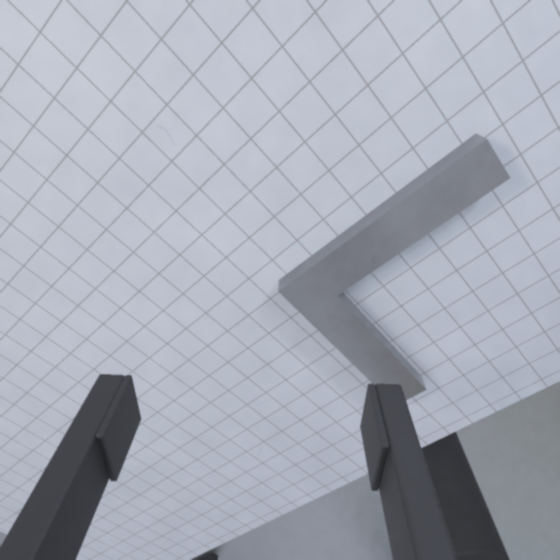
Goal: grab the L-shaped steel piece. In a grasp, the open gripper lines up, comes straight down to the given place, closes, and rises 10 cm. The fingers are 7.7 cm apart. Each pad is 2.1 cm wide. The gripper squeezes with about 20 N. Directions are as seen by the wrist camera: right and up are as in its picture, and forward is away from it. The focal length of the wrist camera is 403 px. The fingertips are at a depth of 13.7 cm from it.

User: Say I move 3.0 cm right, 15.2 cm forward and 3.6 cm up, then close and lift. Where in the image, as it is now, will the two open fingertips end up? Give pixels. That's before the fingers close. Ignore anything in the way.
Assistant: [254, 285] and [362, 289]

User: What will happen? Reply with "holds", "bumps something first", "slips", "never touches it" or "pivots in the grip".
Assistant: holds

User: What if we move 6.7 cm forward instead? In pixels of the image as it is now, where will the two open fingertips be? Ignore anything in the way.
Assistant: [184, 358] and [336, 364]

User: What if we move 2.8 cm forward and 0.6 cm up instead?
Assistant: [161, 362] and [349, 368]
